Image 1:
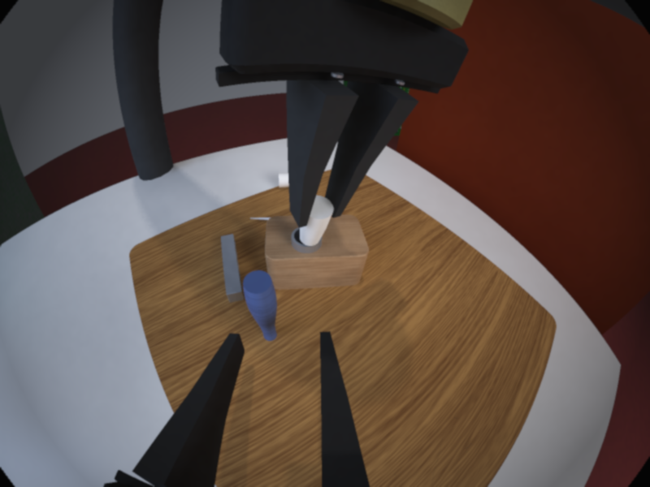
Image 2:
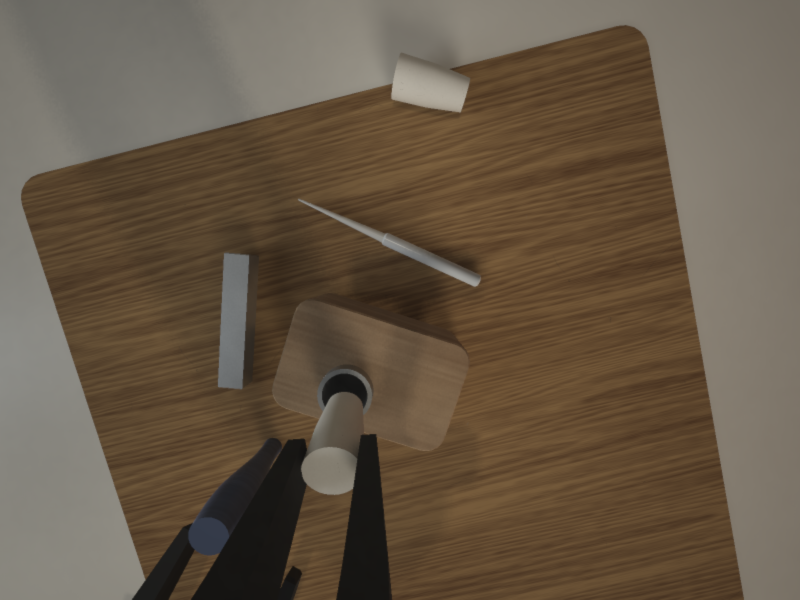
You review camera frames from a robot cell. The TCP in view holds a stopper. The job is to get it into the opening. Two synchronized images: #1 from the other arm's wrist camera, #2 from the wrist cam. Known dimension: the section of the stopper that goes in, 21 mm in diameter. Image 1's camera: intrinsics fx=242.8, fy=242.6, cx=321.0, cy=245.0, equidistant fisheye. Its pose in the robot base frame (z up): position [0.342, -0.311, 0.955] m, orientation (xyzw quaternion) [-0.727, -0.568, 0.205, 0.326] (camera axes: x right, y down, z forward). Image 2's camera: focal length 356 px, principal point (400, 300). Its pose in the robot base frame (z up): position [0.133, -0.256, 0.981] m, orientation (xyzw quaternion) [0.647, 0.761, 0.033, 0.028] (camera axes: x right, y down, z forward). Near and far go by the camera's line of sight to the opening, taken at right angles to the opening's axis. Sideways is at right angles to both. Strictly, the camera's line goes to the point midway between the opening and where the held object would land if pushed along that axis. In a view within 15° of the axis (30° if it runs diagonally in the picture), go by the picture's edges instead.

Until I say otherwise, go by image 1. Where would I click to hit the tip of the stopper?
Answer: (309, 237)
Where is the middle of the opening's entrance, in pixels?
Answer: (306, 235)
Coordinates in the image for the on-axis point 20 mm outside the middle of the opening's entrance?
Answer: (307, 217)
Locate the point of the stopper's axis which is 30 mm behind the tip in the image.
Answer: (315, 214)
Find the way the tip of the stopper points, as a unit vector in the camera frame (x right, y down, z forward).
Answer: [-0.19, 0.53, 0.83]
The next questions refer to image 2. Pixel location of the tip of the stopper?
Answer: (345, 407)
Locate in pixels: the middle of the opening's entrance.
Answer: (344, 395)
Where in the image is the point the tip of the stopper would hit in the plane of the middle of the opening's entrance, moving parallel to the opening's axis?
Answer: (345, 405)
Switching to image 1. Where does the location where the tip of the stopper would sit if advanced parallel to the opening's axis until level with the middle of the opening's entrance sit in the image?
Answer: (309, 239)
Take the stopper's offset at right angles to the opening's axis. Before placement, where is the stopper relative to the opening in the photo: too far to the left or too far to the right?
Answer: It's too far to the right.
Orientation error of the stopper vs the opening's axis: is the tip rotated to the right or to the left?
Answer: left
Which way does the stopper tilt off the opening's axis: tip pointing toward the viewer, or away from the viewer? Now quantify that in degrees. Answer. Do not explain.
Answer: away, 12.5°
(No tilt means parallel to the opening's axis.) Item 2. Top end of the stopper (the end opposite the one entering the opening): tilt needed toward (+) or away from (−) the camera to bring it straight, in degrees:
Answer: -12.5°
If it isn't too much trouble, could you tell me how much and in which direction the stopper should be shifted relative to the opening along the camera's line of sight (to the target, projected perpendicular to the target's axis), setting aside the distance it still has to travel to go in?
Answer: 4.1 mm away from the camera
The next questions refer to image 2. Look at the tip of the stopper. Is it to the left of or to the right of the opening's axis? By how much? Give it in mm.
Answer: right, 2.3 mm
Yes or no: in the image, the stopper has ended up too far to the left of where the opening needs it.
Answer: No
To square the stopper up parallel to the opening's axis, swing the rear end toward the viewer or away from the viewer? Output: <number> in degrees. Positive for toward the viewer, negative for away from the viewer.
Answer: 12.7
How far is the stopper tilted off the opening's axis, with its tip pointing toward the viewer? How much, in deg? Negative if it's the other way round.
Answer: 12.7
